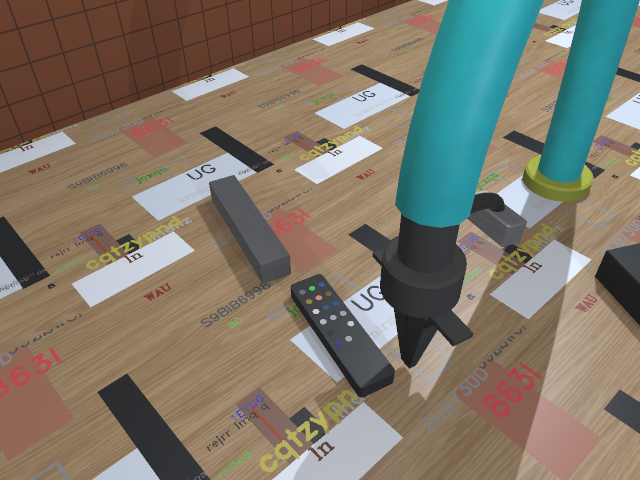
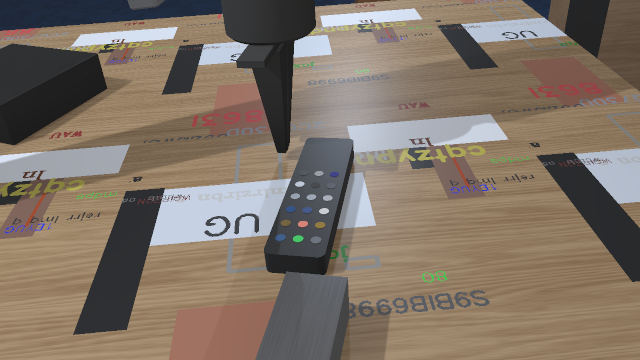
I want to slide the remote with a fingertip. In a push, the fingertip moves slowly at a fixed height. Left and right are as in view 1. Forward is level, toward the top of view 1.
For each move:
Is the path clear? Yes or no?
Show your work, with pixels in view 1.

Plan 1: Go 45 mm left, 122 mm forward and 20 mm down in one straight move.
Path of the gripper's tip: (408, 362) to (355, 287)
Height above the table: 8 mm to -12 mm
After 51 mm, a finger hits the table at (388, 329).
Answer: No
